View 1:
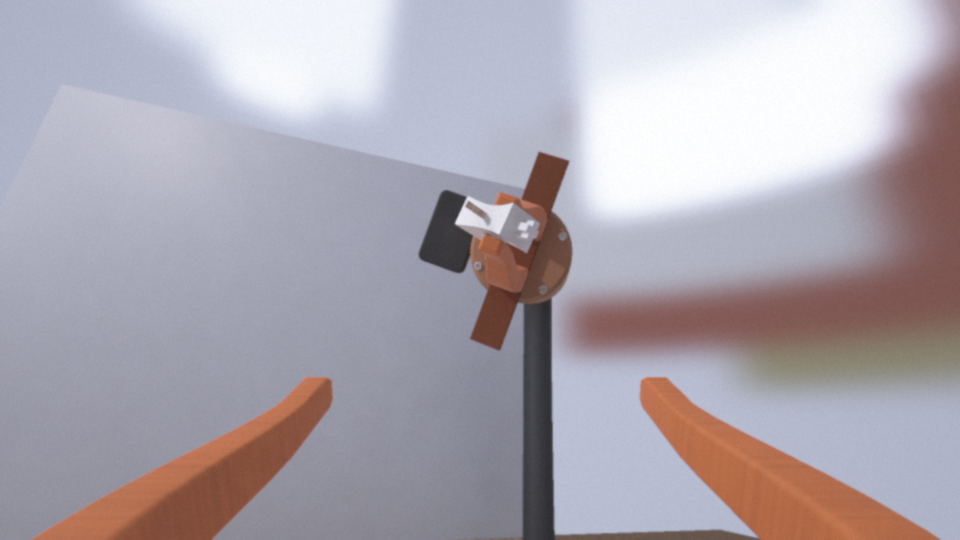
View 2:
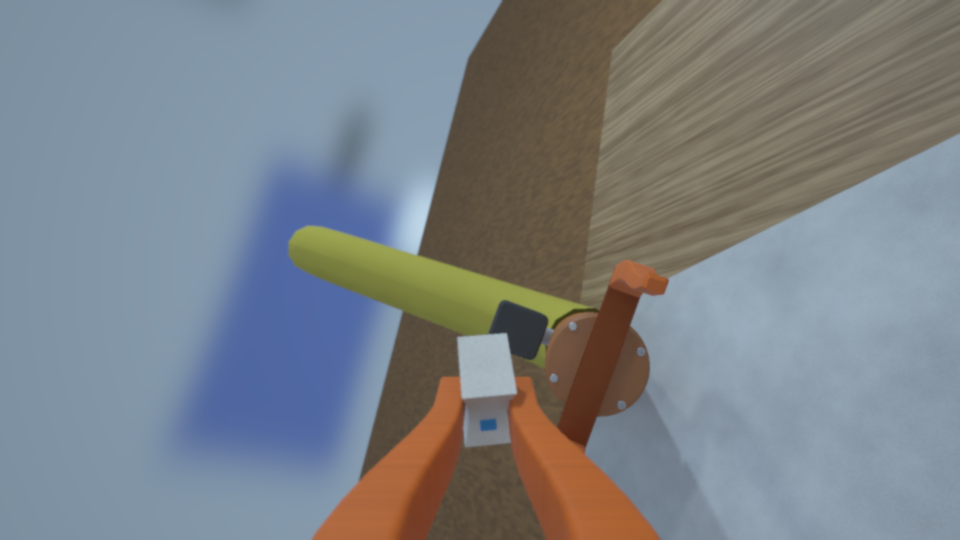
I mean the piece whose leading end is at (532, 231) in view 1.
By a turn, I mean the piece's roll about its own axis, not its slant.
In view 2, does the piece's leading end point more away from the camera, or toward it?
away

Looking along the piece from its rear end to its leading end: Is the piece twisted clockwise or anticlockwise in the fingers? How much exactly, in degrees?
anticlockwise, 6°

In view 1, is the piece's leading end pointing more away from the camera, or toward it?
toward
